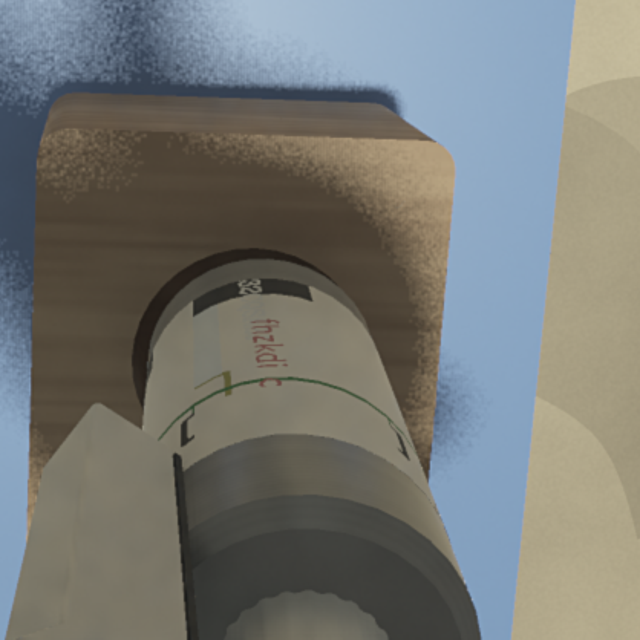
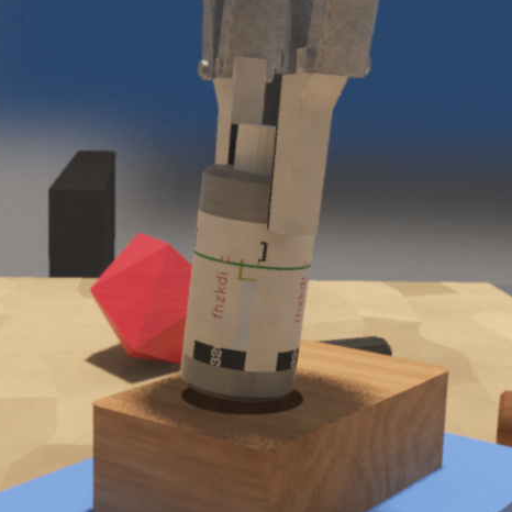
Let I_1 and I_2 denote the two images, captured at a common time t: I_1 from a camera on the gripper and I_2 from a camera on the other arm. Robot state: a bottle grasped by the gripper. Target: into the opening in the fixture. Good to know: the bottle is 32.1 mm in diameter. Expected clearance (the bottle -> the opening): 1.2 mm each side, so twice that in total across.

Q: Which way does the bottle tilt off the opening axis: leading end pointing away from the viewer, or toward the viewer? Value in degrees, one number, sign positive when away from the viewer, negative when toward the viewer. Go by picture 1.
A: -1.6
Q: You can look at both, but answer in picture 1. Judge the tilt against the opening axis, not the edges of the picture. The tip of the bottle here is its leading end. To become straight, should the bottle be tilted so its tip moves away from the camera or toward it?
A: It should be tilted so its tip moves away from the camera.
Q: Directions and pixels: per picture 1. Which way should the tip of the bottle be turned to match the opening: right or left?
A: Left
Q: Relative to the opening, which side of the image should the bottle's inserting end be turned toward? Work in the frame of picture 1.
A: Left
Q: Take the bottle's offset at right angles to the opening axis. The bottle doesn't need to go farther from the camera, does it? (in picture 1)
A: Yes, it does.
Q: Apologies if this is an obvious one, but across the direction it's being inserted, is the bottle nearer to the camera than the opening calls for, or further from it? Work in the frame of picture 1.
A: nearer
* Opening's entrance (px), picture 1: (248, 361)
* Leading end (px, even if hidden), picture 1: (260, 359)
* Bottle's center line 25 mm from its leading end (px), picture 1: (273, 453)
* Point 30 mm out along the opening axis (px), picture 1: (281, 463)
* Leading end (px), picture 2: (236, 386)
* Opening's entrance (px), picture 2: (242, 396)
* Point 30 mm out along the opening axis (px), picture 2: (245, 291)
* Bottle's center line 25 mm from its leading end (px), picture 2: (246, 300)
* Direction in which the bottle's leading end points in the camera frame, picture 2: [-0.12, 0.97, 0.19]
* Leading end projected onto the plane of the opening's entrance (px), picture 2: (235, 396)
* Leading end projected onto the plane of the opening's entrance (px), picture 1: (257, 351)
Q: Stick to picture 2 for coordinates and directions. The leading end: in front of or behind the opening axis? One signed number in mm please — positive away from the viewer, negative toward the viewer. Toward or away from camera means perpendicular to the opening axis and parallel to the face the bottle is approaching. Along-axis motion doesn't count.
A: -0.6
